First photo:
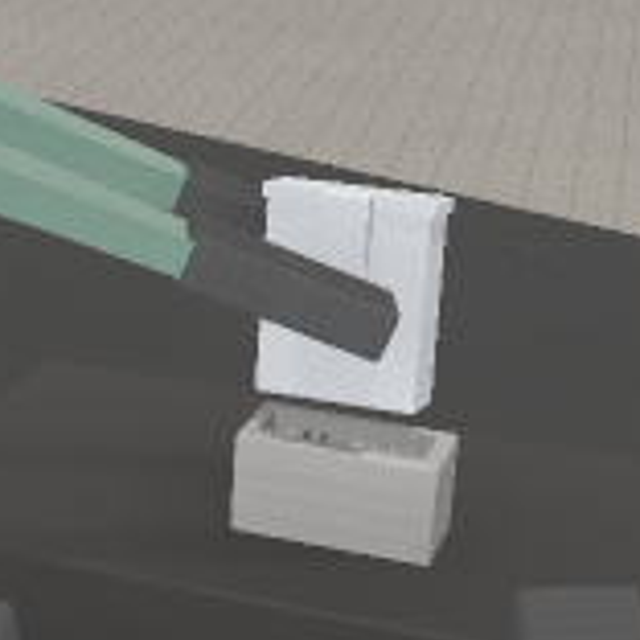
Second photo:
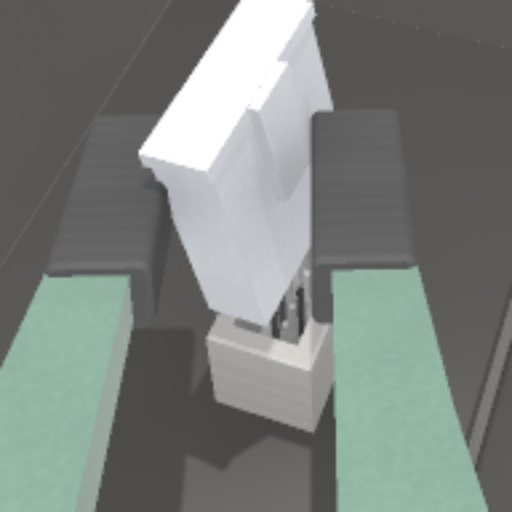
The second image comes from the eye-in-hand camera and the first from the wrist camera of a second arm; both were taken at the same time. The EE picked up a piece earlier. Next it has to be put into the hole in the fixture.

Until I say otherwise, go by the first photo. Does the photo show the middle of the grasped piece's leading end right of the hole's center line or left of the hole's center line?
left

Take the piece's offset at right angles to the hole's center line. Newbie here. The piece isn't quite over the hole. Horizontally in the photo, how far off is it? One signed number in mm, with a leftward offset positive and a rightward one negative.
+1 mm

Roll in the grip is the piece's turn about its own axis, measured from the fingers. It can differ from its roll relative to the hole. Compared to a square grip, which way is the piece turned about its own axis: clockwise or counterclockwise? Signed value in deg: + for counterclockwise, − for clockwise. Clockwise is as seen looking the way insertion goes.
-26

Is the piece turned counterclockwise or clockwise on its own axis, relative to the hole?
clockwise

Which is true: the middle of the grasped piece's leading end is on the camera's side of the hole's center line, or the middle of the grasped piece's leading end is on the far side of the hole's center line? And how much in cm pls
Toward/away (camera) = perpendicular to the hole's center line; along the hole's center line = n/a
far side, 0.2 cm

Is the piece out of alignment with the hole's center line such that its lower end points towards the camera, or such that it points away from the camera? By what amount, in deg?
towards, 9°

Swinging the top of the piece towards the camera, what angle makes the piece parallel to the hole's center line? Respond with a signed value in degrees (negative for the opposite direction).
+9
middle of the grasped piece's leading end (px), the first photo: [343, 397]
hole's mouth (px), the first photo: [348, 433]
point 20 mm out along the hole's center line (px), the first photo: [359, 296]
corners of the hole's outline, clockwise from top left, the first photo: [275, 408], [438, 437], [424, 459], [258, 429]
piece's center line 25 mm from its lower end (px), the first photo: [356, 217]
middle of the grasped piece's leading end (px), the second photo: [282, 239]
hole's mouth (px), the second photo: [300, 254]
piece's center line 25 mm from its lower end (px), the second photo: [237, 98]
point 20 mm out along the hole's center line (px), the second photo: [294, 149]
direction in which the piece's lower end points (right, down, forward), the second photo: [0.18, 0.73, 0.66]
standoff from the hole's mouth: 0.4 cm
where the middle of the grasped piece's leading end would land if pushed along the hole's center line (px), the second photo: [284, 261]
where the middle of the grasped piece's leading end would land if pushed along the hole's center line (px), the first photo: [340, 427]

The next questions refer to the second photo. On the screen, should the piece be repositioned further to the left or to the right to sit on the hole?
It should be repositioned further to the right.

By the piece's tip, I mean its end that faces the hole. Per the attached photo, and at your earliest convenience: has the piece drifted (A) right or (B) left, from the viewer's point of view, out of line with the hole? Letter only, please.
B
